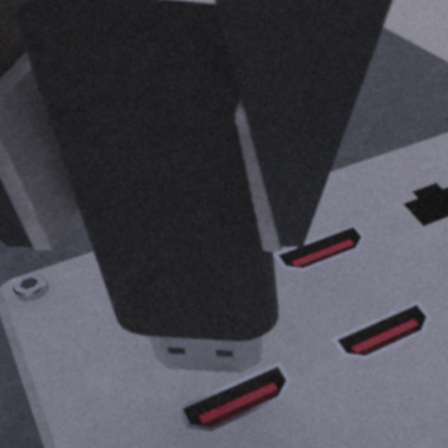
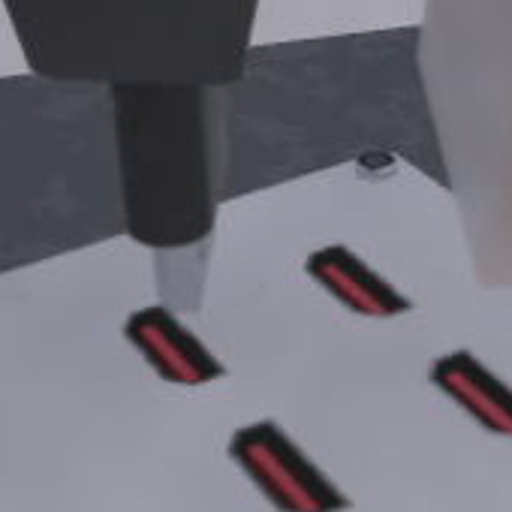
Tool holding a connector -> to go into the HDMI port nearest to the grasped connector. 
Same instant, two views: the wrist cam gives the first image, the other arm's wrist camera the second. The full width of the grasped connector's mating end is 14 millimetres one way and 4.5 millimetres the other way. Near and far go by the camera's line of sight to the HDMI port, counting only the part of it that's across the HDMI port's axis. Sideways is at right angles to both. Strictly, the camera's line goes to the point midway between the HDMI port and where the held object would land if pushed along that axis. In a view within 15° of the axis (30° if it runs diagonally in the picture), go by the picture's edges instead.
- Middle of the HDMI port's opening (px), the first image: (238, 399)
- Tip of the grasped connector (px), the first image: (208, 358)
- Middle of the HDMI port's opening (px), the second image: (168, 346)
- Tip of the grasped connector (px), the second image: (186, 272)
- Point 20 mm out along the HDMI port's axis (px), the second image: (147, 171)
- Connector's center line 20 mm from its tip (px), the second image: (169, 94)
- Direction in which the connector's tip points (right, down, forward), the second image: [0.11, 0.79, 0.60]
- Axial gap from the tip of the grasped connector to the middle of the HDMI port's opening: 6.6 mm
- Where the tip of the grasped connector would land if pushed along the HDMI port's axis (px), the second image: (191, 327)
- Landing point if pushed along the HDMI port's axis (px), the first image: (217, 386)

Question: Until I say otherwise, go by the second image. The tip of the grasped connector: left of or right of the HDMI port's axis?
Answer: Right

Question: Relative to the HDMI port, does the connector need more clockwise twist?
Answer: No.

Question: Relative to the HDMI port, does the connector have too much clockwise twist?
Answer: Yes.

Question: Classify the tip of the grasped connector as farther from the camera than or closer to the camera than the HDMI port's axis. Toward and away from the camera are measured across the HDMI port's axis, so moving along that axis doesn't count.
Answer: Farther

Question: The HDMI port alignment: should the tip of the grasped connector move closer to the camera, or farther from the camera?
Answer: Closer

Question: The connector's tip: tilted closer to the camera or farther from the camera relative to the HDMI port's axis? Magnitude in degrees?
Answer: Farther, 2°

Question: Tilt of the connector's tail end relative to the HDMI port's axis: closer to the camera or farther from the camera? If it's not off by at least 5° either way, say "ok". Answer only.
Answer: ok

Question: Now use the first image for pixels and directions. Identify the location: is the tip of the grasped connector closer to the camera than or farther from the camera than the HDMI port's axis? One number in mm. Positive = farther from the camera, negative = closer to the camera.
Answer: 3.2

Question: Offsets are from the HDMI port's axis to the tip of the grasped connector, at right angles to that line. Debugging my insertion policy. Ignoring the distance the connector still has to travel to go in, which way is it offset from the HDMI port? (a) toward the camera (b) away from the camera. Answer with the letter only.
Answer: b

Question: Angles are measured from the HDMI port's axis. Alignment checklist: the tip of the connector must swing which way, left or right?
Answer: right
